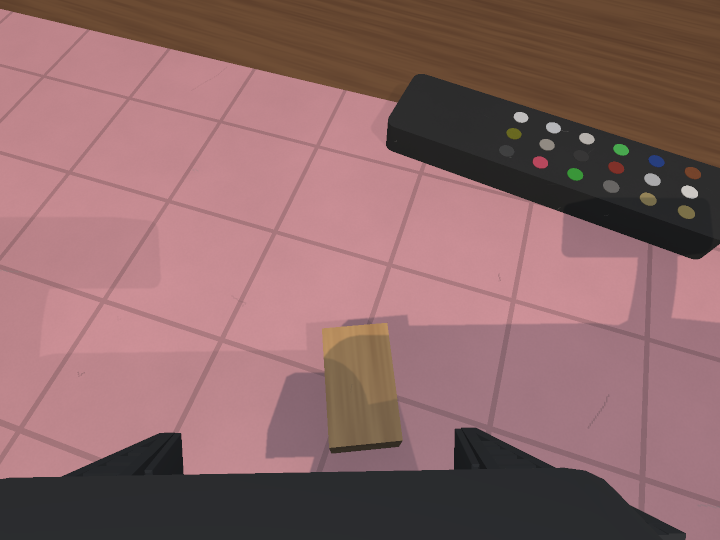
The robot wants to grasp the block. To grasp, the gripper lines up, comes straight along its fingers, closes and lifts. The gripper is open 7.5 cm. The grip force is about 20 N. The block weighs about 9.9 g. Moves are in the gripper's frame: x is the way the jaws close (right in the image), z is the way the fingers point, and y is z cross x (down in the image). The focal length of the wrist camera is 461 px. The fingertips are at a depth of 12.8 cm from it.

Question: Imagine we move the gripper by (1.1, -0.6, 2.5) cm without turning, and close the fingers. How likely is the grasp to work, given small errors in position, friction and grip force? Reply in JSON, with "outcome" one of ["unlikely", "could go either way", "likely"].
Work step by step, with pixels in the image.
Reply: Open fingertips: (243, 404) and (471, 400)
Their height above the table: 2.4 cm
Way in: clear.
Between the pads: nothing. They close 0.4 cm short of it.
Answer: {"outcome": "unlikely"}

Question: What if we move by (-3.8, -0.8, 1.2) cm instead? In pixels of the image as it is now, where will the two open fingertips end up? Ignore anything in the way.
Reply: (70, 416) and (320, 412)

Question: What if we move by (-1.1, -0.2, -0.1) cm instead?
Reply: (140, 455) and (414, 451)

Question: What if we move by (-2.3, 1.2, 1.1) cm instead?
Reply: (122, 479) and (369, 475)
